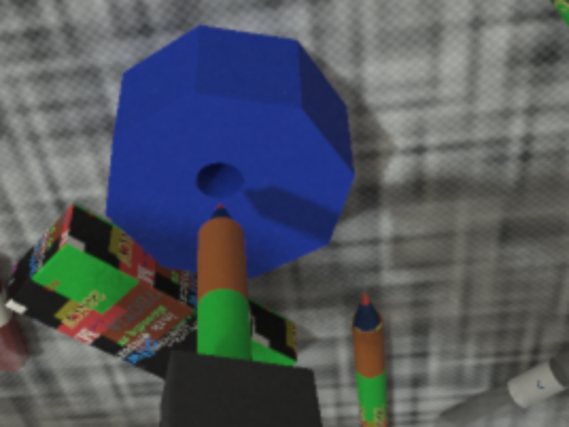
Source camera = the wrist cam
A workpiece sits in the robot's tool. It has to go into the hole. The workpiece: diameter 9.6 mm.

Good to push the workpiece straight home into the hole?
Not yet. Tilt the workpiece's tail end 11° further from the camera, pivoting on its leading end. Move the workpiece 1.7 mm further from the camera. Then guide it straight in.

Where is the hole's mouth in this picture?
[219, 180]

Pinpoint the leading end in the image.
[220, 205]

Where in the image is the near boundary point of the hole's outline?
[220, 162]

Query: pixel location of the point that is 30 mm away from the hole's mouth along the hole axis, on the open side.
[216, 281]

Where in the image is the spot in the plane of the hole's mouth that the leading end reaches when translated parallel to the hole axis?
[221, 175]

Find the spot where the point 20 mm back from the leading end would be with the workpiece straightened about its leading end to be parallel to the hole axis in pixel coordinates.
[218, 274]

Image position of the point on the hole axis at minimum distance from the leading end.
[218, 210]
